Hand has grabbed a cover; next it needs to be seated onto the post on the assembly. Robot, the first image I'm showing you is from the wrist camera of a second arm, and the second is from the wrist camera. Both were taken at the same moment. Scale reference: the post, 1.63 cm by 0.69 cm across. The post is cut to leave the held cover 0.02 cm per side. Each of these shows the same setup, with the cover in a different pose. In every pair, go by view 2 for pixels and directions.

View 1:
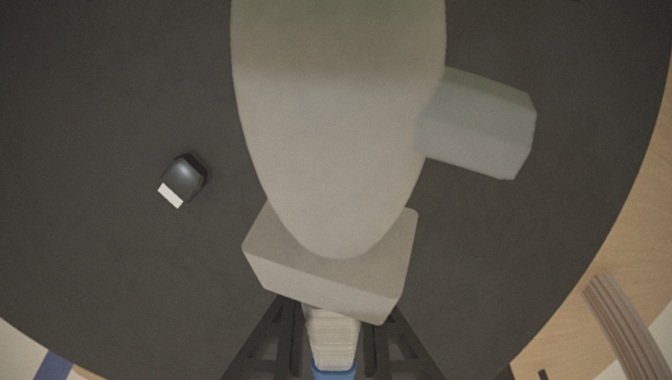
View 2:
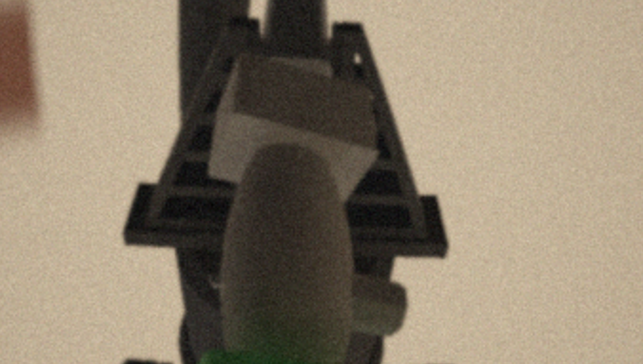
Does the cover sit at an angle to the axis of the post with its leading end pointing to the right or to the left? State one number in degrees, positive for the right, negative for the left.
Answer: 0
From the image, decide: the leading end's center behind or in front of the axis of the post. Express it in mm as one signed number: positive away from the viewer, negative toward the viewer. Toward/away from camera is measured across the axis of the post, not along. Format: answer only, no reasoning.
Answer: -0.1
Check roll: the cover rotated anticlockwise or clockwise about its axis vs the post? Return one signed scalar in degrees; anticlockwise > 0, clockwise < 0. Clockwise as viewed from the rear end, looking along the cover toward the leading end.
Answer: -18
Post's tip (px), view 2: (293,72)
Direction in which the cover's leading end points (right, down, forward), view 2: [0.00, -0.79, 0.61]

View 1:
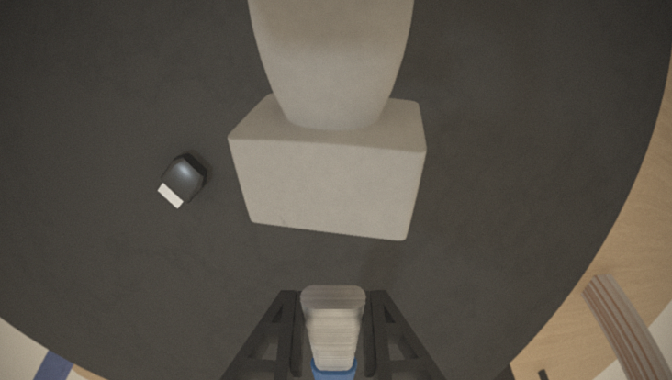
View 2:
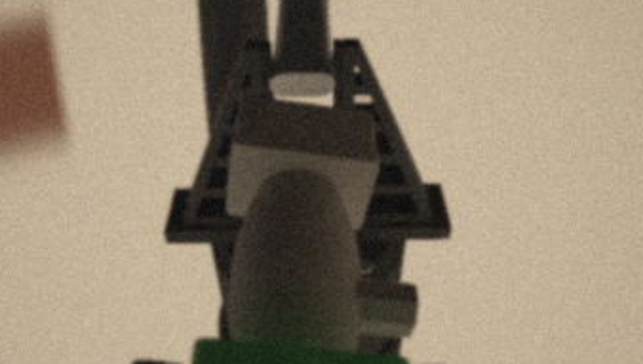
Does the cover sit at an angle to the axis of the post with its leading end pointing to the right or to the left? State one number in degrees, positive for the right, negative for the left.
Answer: +1
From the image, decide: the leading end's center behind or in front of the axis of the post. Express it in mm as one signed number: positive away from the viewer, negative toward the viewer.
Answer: -4.9
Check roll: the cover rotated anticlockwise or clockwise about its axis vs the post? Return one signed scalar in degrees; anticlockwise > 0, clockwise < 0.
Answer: -10
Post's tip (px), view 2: (302,85)
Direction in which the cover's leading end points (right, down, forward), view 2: [0.02, -0.68, 0.73]
